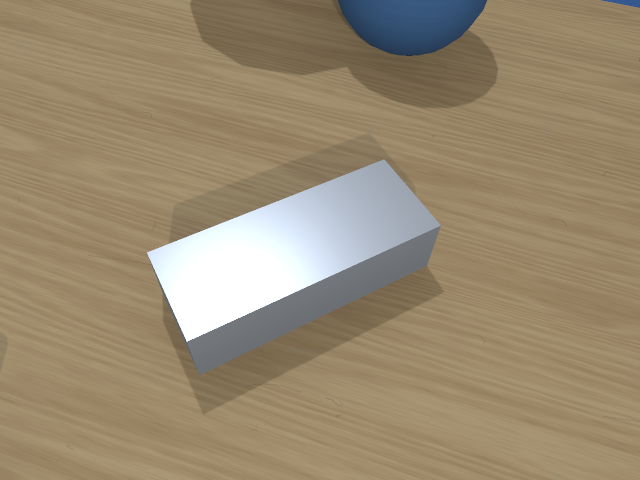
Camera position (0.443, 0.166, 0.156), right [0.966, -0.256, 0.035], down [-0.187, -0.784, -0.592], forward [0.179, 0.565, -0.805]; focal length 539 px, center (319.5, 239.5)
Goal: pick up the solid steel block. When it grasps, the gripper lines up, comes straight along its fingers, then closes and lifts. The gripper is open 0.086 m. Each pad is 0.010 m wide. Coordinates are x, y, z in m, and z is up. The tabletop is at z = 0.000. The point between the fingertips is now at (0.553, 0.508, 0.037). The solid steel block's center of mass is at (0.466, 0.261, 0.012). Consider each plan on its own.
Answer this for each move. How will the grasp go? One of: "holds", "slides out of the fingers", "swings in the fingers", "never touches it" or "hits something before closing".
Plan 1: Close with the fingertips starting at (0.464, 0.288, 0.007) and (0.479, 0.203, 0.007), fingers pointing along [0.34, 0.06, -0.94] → holds
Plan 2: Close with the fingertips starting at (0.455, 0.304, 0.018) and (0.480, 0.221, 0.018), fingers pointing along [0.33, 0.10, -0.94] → holds
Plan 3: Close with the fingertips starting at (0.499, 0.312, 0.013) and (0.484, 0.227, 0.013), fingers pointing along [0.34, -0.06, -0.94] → swings in the fingers
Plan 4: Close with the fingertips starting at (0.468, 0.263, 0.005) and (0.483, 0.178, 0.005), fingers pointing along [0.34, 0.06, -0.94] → hits something before closing
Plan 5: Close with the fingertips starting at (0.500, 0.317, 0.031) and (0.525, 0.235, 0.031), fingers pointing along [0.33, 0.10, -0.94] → never touches it
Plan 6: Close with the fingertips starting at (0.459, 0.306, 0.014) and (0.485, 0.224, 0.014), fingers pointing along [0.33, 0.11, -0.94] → holds
